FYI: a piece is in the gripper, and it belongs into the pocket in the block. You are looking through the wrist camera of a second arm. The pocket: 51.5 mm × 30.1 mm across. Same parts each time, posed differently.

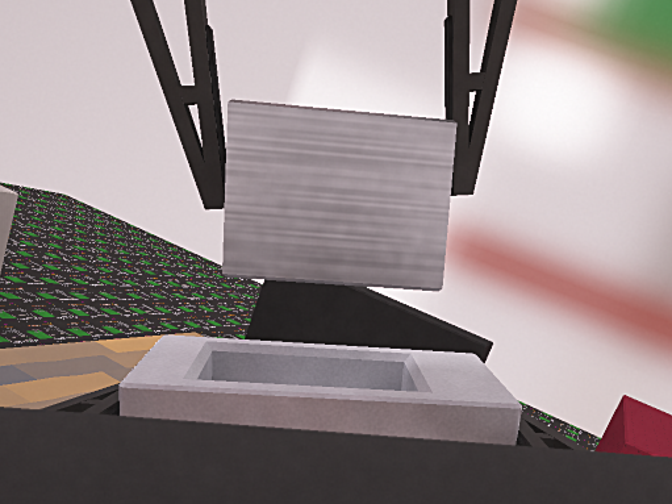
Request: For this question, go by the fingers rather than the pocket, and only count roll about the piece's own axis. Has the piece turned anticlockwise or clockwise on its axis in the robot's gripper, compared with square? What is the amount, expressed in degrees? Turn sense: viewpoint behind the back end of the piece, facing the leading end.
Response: anticlockwise, 1°
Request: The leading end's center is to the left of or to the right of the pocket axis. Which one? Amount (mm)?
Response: right, 3.9 mm
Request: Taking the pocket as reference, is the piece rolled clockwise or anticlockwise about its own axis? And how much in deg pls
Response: 0°
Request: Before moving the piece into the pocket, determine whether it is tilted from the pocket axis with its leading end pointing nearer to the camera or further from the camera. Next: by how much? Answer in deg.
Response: nearer, 8°
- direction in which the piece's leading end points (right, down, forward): [-0.07, 0.98, 0.16]

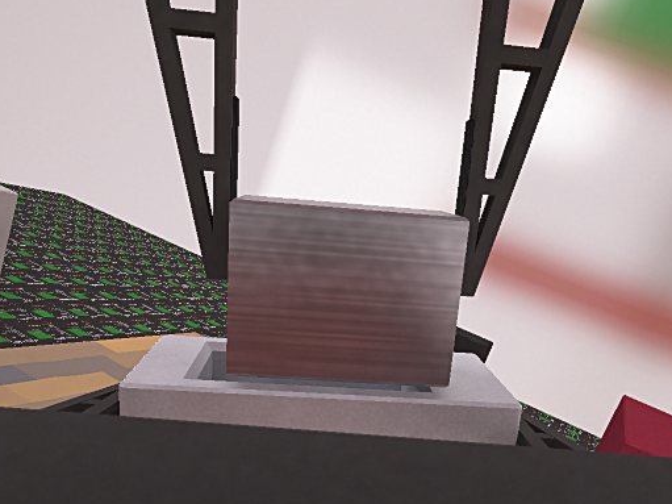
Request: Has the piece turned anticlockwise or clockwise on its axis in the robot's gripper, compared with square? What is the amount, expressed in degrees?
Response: 0°
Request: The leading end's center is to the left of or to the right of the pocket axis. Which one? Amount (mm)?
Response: right, 6.4 mm
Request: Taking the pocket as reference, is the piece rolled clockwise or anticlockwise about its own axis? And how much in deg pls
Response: 0°
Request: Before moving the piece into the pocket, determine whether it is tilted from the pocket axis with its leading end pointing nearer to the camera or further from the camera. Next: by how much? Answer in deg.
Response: 0°
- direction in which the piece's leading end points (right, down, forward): [-0.08, 0.95, 0.30]

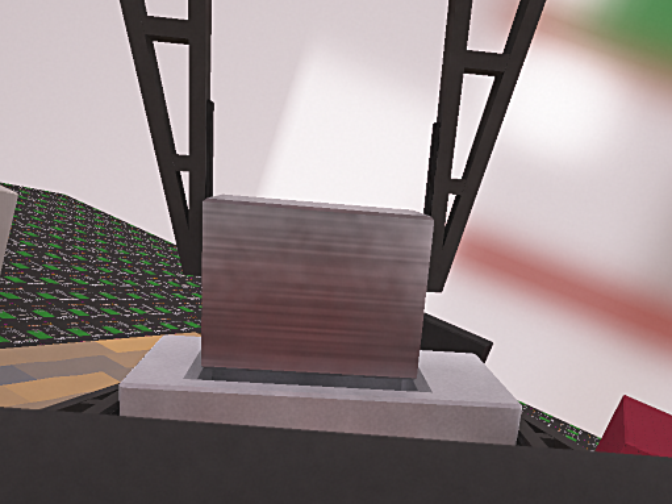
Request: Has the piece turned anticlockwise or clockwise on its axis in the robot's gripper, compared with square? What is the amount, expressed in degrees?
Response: 0°
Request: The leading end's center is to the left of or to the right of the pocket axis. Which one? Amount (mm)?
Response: 0.0 mm
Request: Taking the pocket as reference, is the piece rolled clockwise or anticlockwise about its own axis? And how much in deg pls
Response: 0°
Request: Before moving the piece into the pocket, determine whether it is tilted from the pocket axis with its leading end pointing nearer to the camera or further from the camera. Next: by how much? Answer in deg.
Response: 0°
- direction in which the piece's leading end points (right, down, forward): [-0.08, 0.95, 0.30]

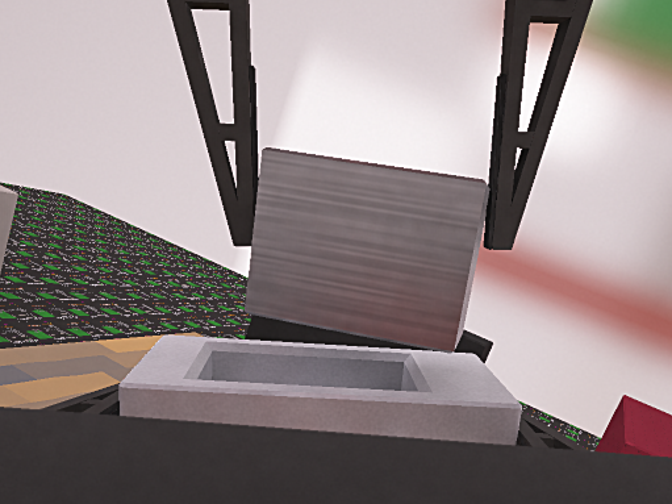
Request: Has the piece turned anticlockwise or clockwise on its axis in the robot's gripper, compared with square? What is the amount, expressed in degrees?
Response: clockwise, 17°
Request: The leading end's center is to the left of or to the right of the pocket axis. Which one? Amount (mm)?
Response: right, 11.3 mm
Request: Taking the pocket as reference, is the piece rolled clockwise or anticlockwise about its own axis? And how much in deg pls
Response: clockwise, 17°
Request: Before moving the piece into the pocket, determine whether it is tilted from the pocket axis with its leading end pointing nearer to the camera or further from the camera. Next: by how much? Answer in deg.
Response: nearer, 2°
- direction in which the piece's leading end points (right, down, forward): [-0.15, 0.95, 0.26]

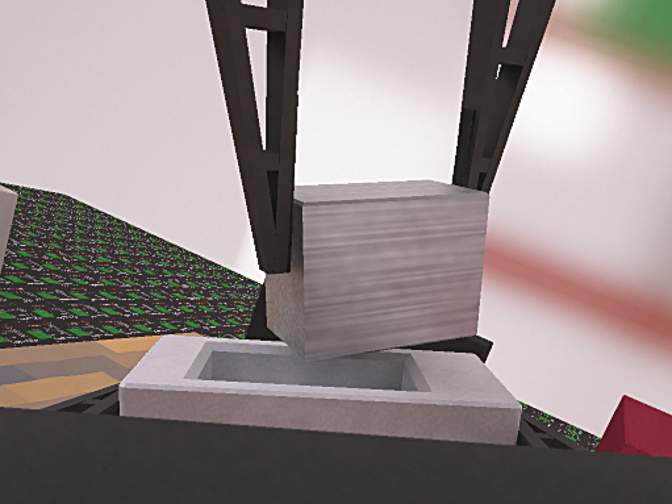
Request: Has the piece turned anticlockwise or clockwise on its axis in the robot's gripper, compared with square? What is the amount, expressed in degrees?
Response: clockwise, 9°
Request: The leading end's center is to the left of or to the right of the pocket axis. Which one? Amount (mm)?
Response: right, 15.1 mm
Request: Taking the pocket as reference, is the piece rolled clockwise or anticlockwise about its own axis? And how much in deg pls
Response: anticlockwise, 22°
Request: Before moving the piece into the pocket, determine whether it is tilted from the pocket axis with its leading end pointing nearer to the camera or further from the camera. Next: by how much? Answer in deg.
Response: further, 6°
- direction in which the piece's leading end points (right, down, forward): [-0.02, 0.91, 0.40]

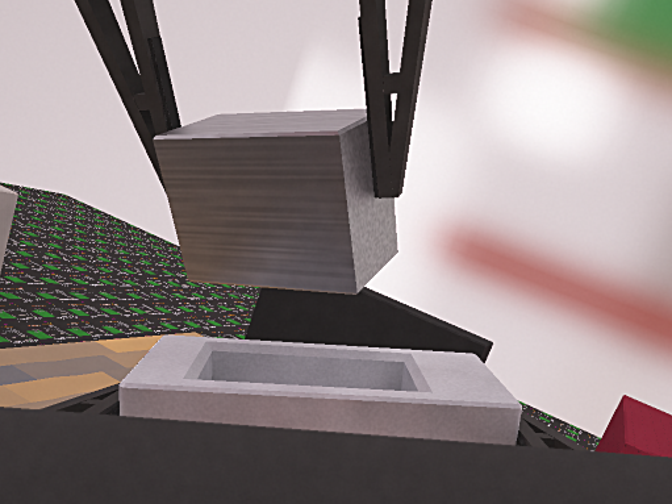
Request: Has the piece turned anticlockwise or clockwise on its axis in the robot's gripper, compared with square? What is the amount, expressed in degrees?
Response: clockwise, 7°
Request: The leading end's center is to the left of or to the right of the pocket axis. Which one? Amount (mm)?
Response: left, 5.4 mm
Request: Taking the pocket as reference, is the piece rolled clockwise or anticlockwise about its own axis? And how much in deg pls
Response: clockwise, 28°
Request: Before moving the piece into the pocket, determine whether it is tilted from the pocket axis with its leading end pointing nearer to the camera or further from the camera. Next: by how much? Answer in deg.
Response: further, 13°
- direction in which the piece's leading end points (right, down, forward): [0.10, 0.85, 0.51]

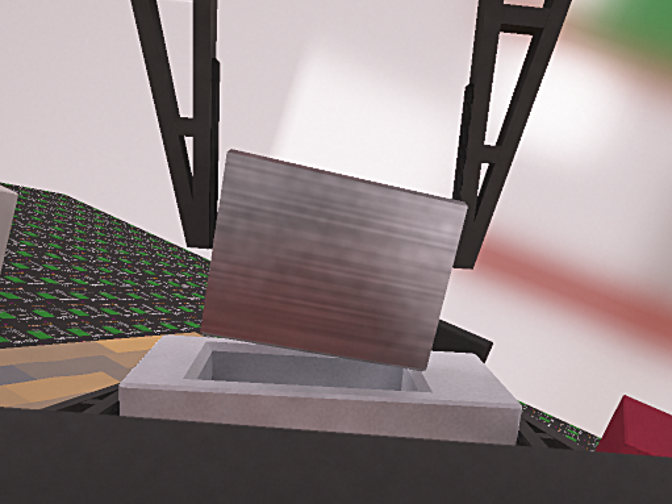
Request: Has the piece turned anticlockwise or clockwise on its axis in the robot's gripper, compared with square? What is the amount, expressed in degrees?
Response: anticlockwise, 6°
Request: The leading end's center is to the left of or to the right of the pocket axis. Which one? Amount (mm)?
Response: 0.0 mm
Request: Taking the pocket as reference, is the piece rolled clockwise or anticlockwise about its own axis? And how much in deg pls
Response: anticlockwise, 5°
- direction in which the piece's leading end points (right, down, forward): [-0.21, 0.93, 0.29]

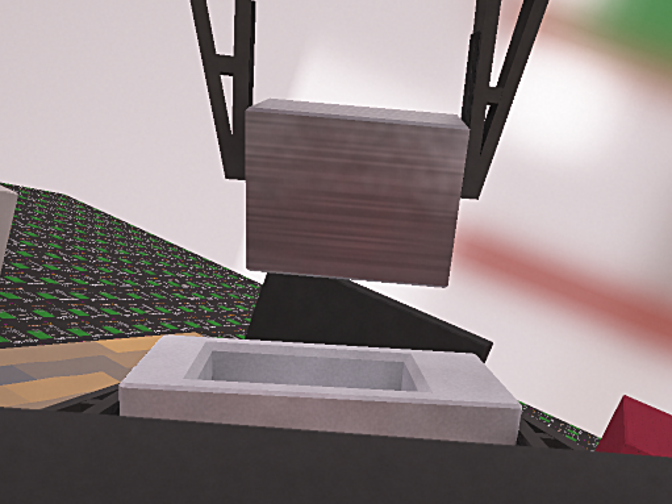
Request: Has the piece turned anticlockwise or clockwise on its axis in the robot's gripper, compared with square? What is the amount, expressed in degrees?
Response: clockwise, 12°
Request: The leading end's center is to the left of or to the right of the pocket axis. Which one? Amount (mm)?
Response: right, 8.4 mm
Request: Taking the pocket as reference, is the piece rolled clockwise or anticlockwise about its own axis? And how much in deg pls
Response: clockwise, 6°
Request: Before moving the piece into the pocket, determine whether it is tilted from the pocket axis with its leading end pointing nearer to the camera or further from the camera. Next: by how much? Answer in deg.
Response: further, 10°
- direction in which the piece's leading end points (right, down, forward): [-0.08, 0.89, 0.46]
